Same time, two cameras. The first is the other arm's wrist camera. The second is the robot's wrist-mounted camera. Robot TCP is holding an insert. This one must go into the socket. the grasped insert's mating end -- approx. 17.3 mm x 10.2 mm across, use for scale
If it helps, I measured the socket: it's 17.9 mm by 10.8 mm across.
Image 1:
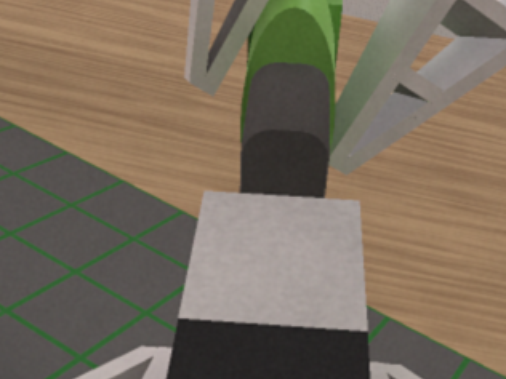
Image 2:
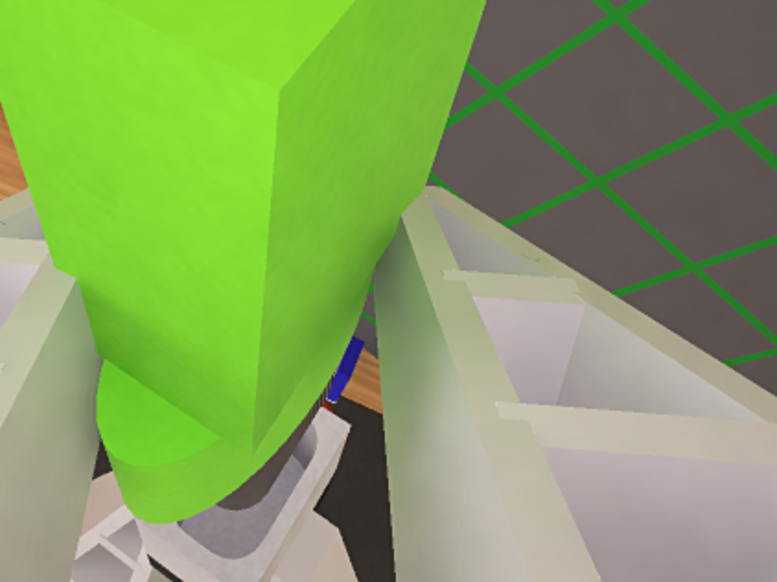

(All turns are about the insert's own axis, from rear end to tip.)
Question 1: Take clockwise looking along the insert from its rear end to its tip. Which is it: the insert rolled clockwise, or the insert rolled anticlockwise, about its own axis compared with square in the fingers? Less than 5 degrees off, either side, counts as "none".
clockwise
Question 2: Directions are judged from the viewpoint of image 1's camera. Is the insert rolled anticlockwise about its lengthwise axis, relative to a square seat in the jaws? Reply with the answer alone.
yes
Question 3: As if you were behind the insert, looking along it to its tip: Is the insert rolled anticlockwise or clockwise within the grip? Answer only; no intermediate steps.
clockwise
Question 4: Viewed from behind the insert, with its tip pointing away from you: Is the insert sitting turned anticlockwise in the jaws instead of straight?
no
